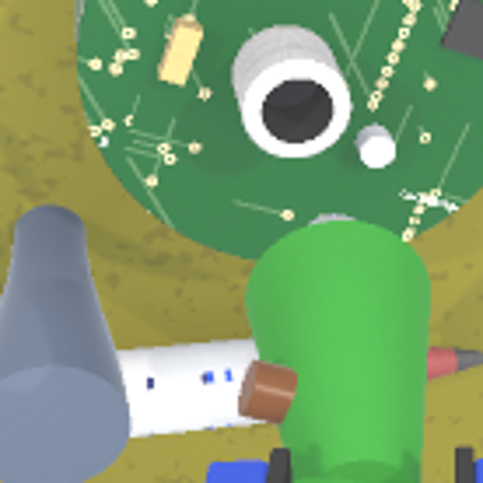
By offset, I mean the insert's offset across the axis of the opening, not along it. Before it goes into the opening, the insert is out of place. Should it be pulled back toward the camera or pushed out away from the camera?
Pulled back

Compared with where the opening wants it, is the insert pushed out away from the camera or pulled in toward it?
Pushed out

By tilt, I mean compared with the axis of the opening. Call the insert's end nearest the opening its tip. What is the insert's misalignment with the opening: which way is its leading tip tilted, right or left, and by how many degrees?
Right, 7 degrees
